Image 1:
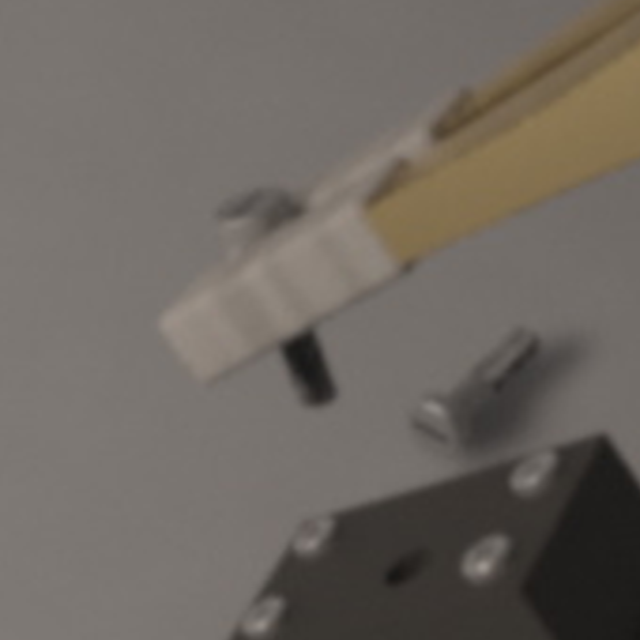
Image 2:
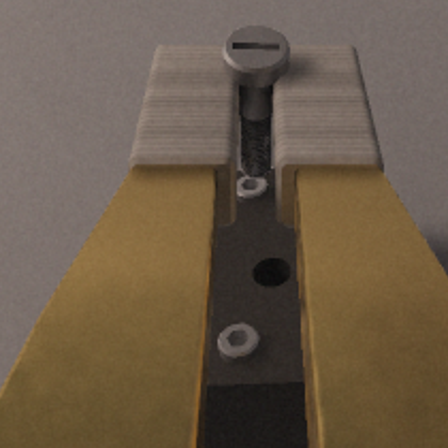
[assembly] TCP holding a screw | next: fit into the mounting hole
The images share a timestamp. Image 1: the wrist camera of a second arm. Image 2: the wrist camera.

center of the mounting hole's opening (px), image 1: (407, 567)
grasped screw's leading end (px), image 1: (319, 400)
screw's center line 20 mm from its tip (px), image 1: (250, 212)
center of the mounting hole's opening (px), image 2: (271, 272)
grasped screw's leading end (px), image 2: (255, 166)
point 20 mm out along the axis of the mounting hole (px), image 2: (255, 154)
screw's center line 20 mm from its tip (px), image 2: (255, 51)
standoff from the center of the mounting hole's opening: 20.5 mm
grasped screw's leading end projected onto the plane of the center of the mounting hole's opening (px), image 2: (272, 290)
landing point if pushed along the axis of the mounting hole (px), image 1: (433, 558)
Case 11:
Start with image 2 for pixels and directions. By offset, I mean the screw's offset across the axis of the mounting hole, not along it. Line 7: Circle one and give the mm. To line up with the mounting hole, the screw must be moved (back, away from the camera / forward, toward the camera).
Back, away from the camera, 3.3 mm
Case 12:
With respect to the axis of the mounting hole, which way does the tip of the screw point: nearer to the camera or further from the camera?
further
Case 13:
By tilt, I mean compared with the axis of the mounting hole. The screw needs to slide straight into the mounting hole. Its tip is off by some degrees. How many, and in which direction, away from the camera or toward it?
14 degrees, away from the camera.
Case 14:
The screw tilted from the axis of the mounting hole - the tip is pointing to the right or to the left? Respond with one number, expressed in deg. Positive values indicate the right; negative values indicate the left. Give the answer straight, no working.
-5
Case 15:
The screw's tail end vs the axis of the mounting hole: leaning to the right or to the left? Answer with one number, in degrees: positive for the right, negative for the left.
5
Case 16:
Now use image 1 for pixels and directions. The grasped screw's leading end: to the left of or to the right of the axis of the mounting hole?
right
